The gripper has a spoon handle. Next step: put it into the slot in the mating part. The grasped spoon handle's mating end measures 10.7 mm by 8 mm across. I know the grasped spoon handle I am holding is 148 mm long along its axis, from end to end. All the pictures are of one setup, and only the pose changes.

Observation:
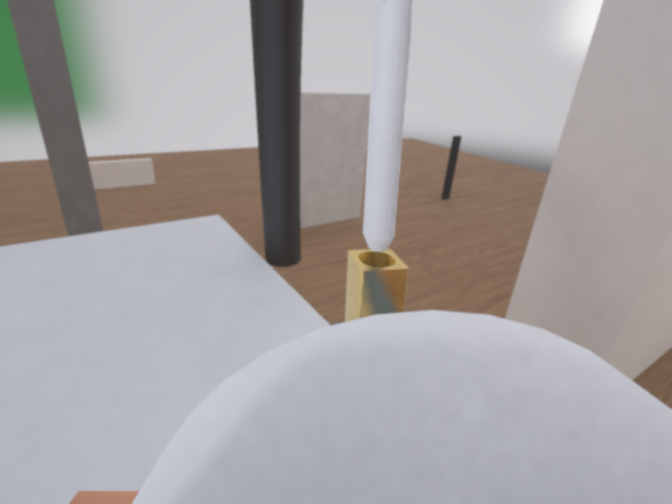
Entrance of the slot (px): (376, 258)

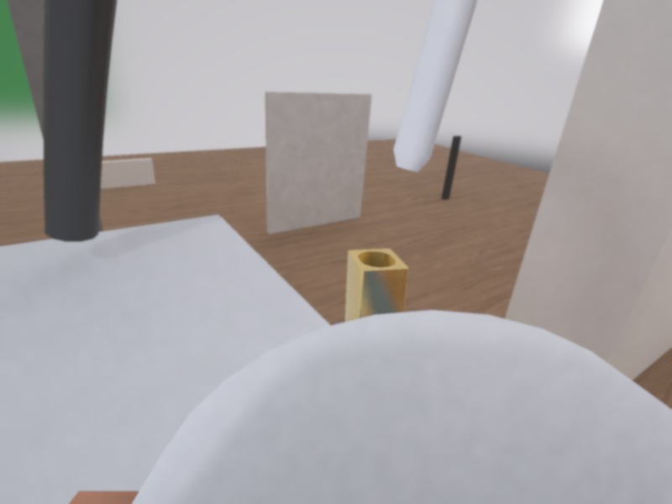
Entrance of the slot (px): (376, 258)

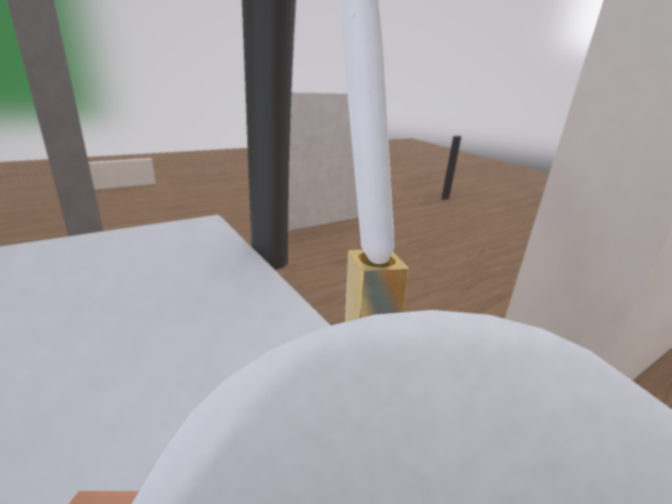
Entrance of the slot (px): (376, 258)

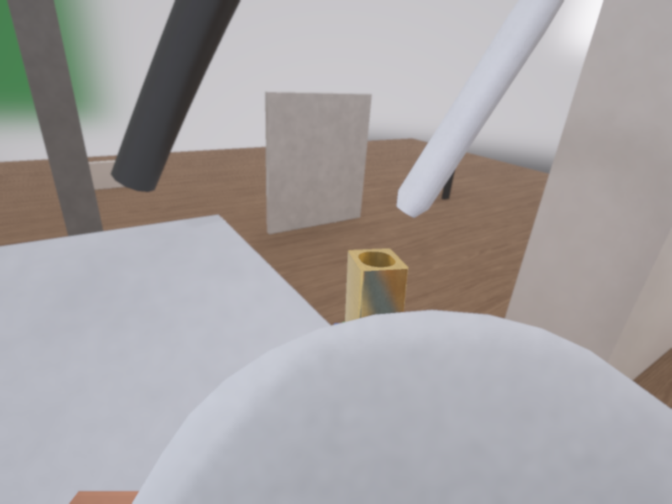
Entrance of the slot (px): (376, 258)

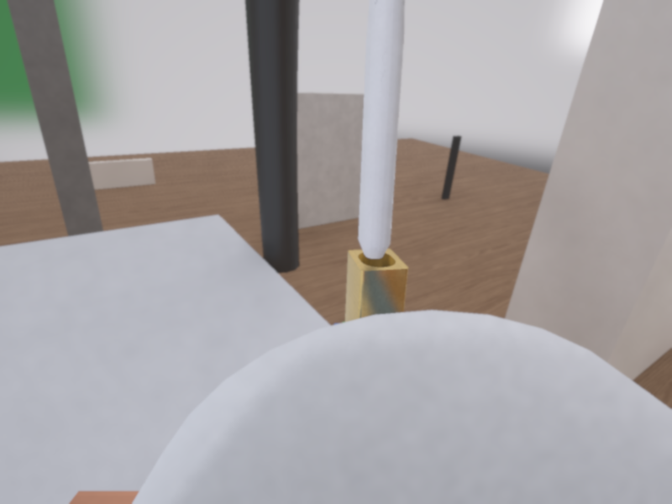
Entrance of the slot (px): (376, 258)

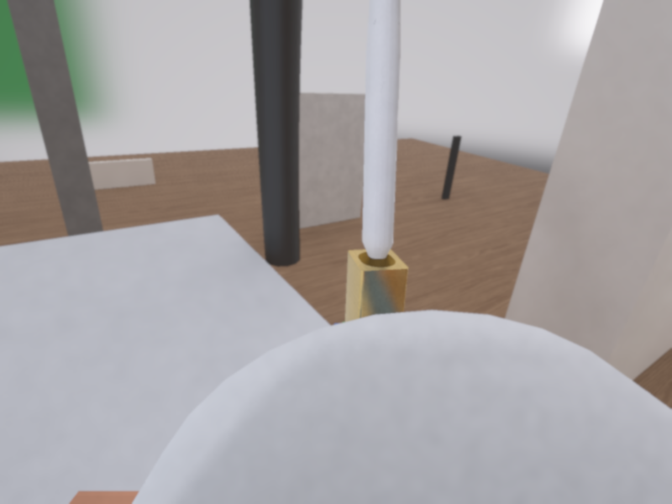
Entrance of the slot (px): (376, 258)

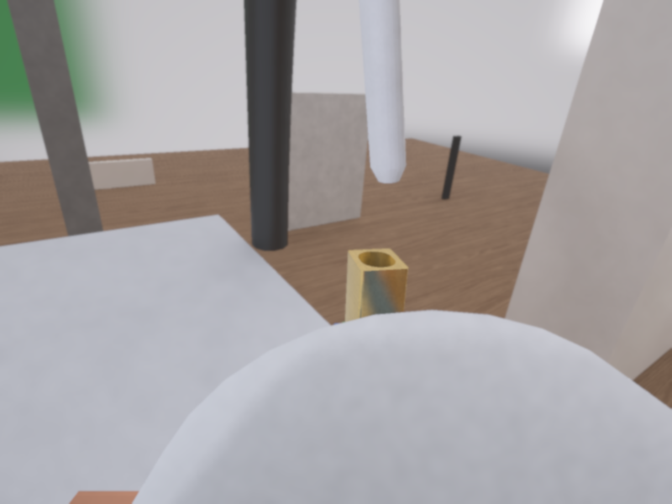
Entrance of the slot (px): (376, 258)

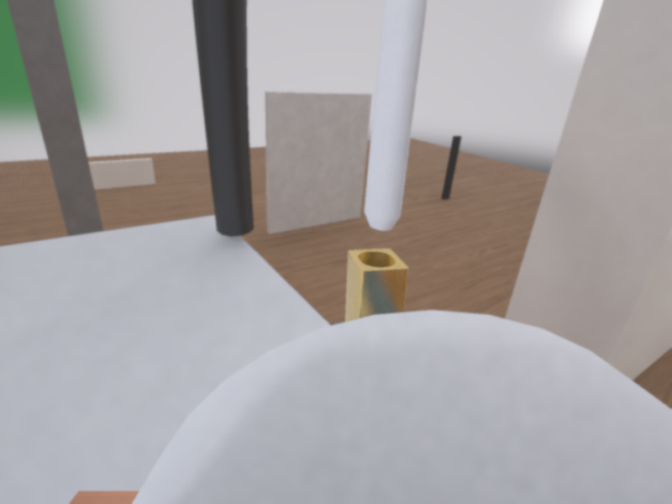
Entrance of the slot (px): (376, 258)
